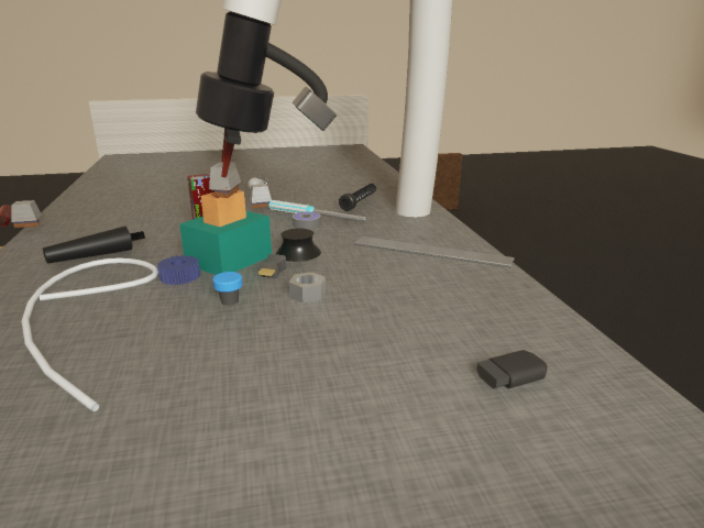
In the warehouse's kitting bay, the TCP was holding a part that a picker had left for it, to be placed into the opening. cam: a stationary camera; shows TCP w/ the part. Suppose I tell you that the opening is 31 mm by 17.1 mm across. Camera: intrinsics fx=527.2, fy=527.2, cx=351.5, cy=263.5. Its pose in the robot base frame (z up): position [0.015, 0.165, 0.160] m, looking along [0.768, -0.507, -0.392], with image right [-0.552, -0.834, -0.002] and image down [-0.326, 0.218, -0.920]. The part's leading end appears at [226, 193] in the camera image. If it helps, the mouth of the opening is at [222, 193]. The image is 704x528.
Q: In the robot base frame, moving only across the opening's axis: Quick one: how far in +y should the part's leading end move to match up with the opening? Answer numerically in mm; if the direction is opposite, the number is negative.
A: 2.4

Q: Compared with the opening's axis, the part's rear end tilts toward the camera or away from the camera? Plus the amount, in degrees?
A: toward, 2 deg

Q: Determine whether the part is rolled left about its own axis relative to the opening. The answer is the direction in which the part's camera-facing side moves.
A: no

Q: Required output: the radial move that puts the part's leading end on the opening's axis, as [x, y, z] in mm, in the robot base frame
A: [5.6, 2.4, 0.0]

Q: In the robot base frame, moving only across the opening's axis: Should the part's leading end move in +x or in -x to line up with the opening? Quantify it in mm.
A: Can't tell exactly from this view: probably between 2.0 mm -x and 10.0 mm +x. A closer look or another angle would help.

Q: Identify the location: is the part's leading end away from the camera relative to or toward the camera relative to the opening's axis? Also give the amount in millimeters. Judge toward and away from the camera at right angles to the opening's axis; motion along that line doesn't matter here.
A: Can't tell exactly from this view: probably between 20.0 mm toward and 1.0 mm toward. I'd look again from closer, or from another side.

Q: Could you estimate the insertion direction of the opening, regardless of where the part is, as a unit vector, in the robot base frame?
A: [0.00, 0.00, -1.00]

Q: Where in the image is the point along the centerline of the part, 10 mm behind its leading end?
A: [225, 184]

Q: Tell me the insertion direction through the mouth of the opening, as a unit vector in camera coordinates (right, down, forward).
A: [0.00, 0.92, 0.39]

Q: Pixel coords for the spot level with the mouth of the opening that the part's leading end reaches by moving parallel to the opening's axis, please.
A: [226, 194]

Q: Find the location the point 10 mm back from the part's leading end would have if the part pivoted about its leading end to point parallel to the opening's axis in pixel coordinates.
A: [225, 184]
